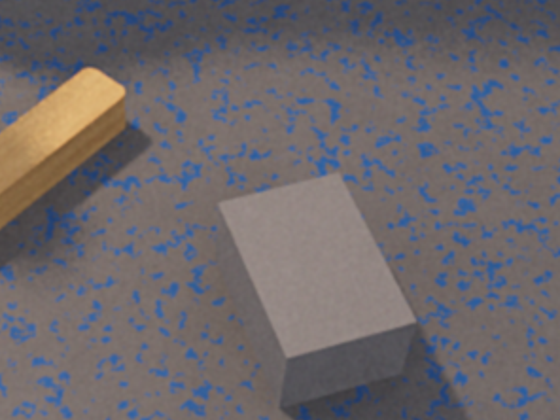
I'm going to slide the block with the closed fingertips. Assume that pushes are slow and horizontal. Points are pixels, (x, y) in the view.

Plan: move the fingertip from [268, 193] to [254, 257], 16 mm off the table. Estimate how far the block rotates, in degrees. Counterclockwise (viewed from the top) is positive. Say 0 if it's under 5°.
15
